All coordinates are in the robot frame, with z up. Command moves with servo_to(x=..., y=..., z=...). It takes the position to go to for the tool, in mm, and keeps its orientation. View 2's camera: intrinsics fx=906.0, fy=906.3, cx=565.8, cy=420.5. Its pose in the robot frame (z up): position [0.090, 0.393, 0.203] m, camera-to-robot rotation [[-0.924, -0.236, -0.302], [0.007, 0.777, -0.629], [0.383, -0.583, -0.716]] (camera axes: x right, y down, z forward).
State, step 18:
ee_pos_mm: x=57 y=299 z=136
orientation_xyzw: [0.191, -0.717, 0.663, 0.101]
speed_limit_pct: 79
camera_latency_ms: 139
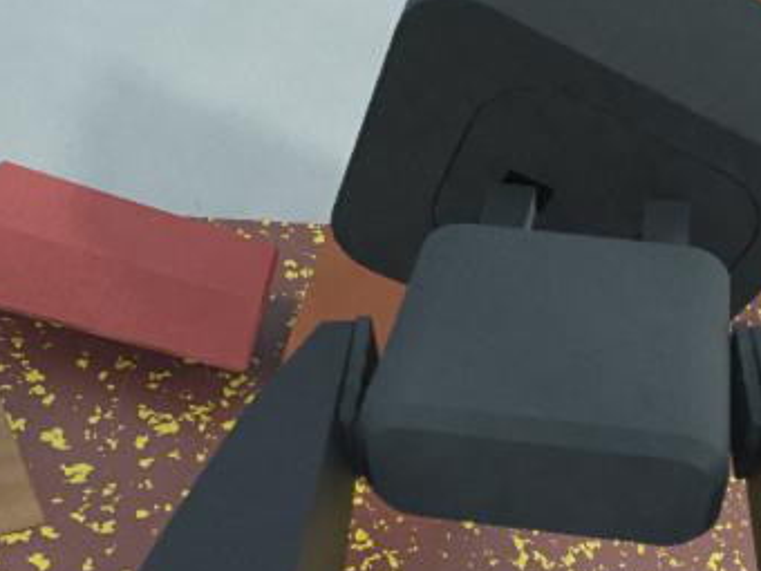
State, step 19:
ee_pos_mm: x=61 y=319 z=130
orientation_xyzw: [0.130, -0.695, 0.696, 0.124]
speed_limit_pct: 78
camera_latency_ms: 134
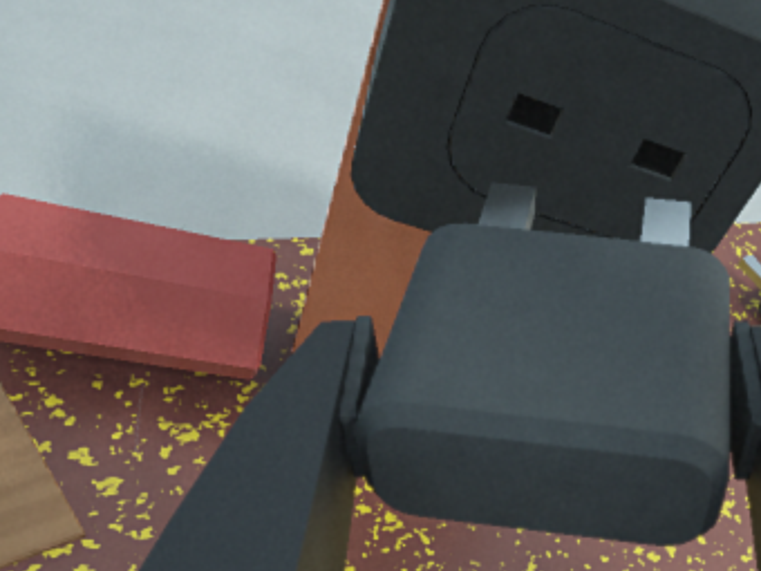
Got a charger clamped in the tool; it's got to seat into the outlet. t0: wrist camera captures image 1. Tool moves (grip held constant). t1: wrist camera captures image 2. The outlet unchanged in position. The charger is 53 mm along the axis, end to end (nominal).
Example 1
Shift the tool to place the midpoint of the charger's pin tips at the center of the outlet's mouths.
servo_to(x=58, y=297, z=127)
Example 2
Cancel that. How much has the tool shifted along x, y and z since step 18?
x=4 y=20 z=-6
